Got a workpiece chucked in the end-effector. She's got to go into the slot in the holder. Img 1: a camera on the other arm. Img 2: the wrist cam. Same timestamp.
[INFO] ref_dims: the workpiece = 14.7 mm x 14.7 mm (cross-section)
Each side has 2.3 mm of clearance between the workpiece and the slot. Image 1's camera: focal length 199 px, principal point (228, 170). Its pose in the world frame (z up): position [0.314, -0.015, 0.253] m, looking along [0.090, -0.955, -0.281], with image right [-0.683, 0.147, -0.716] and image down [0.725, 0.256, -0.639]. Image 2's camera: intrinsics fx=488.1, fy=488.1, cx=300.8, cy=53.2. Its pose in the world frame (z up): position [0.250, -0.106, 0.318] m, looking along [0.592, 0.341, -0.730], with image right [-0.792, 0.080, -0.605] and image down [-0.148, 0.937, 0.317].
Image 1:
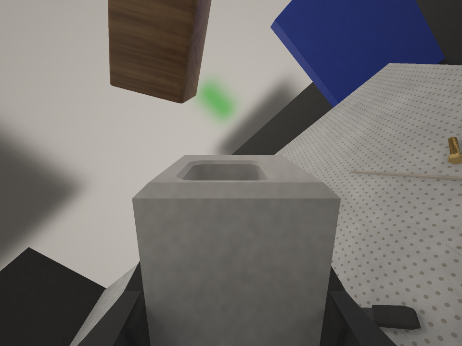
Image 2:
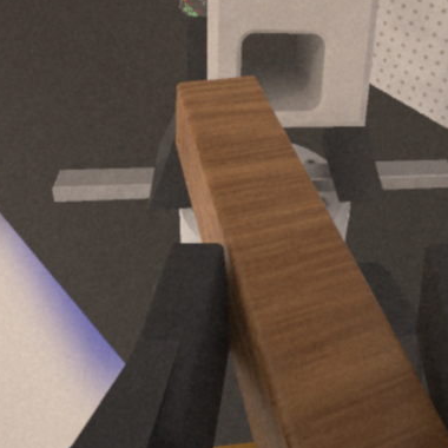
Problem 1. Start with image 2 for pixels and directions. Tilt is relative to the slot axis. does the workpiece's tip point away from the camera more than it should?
no
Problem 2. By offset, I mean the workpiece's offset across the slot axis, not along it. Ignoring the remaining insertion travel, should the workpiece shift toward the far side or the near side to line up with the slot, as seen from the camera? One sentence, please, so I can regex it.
It should shift toward the far side.
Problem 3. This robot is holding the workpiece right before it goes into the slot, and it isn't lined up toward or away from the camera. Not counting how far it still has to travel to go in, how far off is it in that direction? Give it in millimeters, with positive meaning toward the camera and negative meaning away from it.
+2.3 mm
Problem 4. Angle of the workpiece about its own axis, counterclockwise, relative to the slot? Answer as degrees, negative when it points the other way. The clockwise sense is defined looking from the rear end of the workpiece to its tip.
-1
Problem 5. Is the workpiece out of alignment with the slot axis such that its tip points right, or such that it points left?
Left
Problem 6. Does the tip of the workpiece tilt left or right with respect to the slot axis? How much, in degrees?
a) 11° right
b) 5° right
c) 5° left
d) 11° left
d
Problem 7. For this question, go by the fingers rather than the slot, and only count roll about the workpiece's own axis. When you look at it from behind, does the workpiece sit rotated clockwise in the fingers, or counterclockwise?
clockwise
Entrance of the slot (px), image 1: (225, 168)
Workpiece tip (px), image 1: (159, 91)
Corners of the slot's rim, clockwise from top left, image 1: (194, 160), (258, 160), (271, 178), (178, 178)
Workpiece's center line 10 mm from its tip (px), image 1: (163, 40)
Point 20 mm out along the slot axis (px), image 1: (225, 83)
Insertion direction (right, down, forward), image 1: [0.00, 0.97, 0.24]
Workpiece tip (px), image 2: (215, 110)
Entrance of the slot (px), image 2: (283, 74)
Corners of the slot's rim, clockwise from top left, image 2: (241, 33), (327, 35), (320, 112), (239, 113)
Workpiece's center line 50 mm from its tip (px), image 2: (322, 384)
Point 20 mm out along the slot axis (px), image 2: (295, 111)
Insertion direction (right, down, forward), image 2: [-0.16, -0.31, 0.94]
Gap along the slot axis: 18.2 mm
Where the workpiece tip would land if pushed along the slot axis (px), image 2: (216, 76)
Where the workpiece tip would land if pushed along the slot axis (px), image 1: (165, 168)
